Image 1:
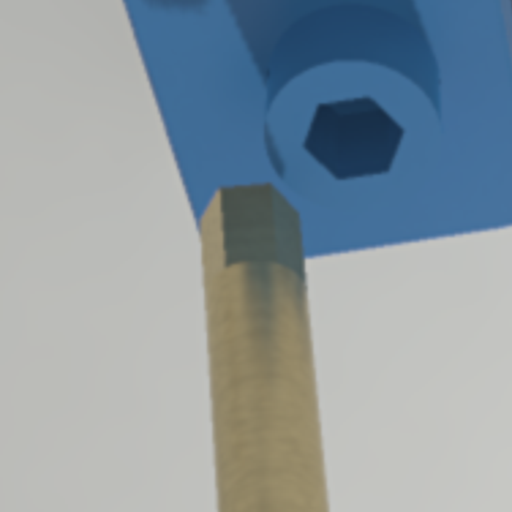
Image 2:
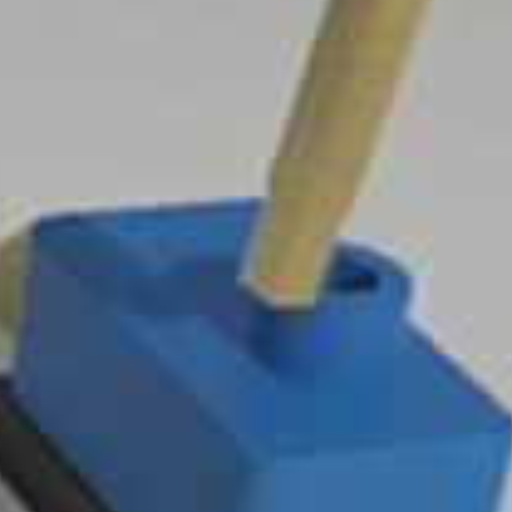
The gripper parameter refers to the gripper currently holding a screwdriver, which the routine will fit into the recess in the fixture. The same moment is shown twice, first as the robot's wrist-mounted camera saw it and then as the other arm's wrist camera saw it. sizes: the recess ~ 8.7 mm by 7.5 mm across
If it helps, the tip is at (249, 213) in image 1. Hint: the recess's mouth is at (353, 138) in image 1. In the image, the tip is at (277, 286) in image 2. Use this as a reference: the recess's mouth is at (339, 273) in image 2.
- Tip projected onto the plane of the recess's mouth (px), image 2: (273, 303)
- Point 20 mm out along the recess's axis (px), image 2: (378, 77)
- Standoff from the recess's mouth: 1.8 mm
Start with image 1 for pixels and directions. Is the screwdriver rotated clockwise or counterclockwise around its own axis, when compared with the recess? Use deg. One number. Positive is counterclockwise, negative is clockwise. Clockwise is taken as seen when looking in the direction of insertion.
-8.1
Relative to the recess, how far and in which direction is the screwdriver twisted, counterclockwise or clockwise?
It's twisted 8.1° clockwise.
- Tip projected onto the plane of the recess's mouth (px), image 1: (250, 200)
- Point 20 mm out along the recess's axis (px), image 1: (352, 283)
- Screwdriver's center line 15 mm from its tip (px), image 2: (325, 149)
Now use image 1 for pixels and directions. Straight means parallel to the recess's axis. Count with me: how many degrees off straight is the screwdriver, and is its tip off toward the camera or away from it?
8.0 degrees, toward the camera.
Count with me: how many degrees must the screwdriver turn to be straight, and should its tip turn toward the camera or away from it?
8.0 degrees, away from the camera.
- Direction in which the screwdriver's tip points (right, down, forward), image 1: [-0.16, -0.80, 0.59]
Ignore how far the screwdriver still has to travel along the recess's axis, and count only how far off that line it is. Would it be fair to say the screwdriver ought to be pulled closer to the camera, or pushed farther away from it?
pulled
